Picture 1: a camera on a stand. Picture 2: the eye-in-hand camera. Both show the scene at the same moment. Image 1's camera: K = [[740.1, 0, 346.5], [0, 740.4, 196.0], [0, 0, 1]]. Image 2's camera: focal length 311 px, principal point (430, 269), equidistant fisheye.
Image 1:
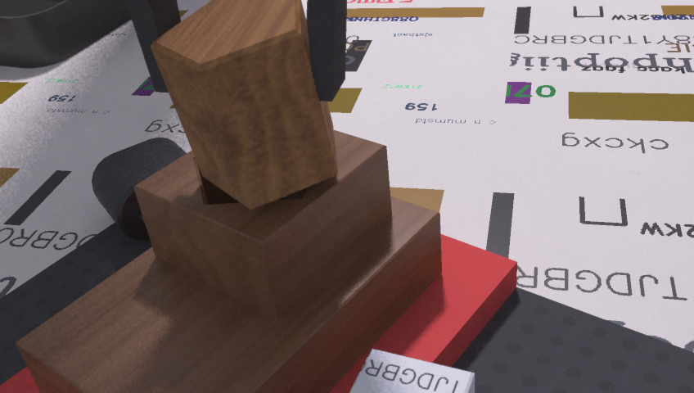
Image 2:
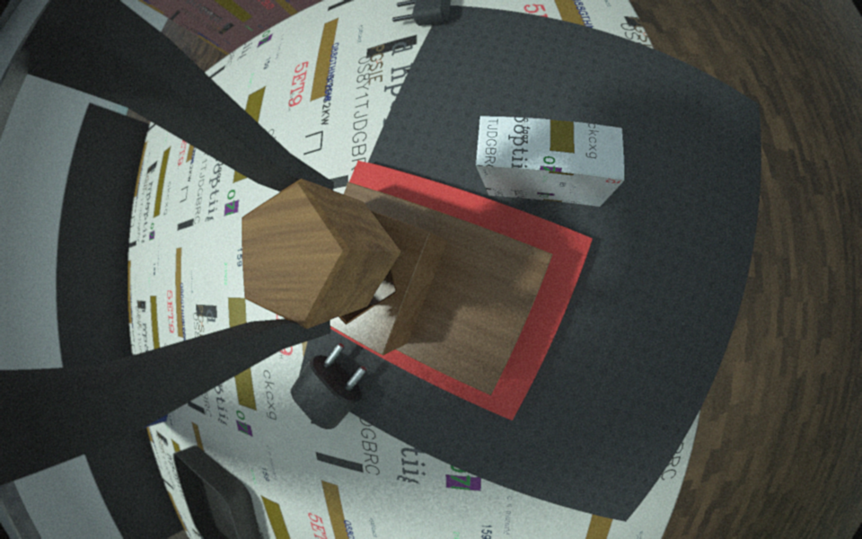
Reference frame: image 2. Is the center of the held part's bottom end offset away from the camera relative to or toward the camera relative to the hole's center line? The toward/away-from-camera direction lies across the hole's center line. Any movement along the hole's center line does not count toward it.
Toward

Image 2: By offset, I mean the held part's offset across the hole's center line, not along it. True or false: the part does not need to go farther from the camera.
False

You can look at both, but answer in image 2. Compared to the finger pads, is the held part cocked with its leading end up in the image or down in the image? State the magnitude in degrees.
Up, 6°

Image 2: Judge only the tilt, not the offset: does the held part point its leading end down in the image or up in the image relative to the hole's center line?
Up

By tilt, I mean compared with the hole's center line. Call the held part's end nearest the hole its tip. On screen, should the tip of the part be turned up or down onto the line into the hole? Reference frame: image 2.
down

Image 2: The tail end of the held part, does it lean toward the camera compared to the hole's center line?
Yes

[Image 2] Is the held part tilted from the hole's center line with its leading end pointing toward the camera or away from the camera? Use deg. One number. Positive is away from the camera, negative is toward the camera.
+5

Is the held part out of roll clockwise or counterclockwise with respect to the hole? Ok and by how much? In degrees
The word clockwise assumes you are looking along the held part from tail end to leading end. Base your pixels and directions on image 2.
Counterclockwise, 23°

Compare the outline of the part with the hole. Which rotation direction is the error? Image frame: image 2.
Counterclockwise

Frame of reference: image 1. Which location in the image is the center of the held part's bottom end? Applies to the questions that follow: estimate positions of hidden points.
(276, 163)

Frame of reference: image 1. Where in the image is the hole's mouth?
(261, 165)

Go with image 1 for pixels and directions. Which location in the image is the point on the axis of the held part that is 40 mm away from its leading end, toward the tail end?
(233, 30)

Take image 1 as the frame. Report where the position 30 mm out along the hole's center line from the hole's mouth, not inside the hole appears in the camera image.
(242, 66)

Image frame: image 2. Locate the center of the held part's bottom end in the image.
(351, 254)

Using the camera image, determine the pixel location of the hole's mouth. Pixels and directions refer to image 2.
(349, 269)

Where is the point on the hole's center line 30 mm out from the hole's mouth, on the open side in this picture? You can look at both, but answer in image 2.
(298, 265)

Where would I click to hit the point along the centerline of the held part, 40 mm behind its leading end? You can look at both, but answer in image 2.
(285, 254)

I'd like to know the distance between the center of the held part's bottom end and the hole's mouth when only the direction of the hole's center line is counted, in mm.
2.2 mm

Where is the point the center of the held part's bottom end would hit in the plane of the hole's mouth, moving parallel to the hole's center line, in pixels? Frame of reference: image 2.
(354, 254)

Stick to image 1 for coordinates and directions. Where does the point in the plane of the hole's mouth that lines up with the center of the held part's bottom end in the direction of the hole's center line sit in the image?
(277, 170)

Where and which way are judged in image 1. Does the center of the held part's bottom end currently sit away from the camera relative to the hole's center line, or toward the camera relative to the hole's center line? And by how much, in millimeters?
Toward, 4.5 mm

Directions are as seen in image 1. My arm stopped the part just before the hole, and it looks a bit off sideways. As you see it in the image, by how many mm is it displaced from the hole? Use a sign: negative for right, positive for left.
-4.2 mm
